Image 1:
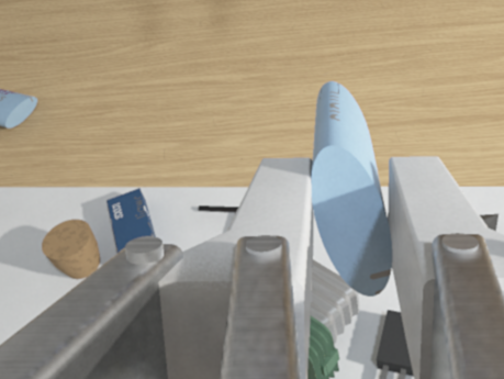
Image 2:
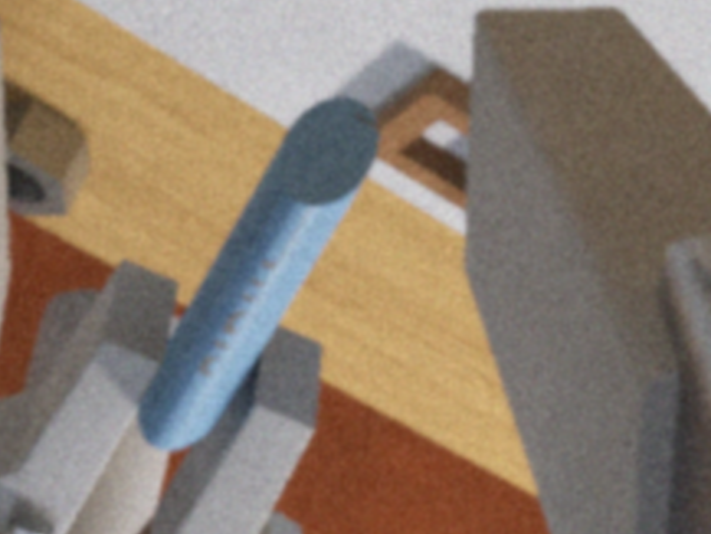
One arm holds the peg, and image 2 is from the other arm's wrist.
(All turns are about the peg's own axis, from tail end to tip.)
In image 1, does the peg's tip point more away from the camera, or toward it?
away

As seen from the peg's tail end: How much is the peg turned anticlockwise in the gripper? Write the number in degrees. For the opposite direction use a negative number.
16

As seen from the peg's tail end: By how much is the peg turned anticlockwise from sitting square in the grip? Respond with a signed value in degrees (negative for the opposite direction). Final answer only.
16

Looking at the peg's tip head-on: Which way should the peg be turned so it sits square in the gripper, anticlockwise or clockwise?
anticlockwise

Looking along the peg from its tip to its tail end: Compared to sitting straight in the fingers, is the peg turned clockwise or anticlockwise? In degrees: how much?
16 deg clockwise
